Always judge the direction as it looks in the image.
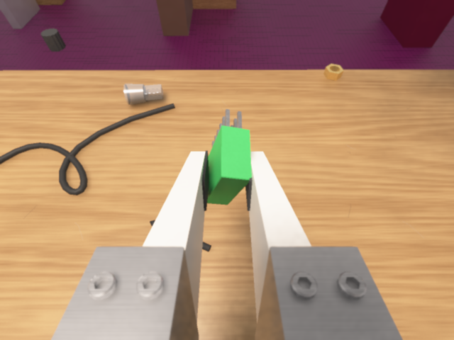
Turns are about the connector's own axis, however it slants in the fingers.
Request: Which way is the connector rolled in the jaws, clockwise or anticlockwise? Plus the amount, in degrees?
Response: Clockwise, 15 deg
